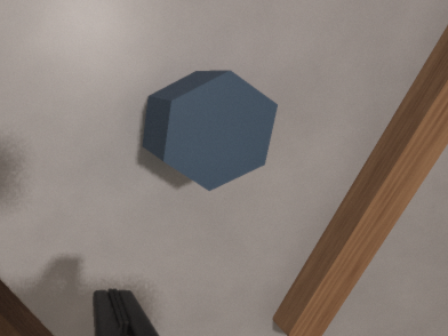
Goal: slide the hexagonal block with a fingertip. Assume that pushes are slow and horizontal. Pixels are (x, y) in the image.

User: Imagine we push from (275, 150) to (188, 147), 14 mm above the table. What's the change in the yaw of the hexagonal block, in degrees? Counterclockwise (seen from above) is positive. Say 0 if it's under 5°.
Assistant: -40
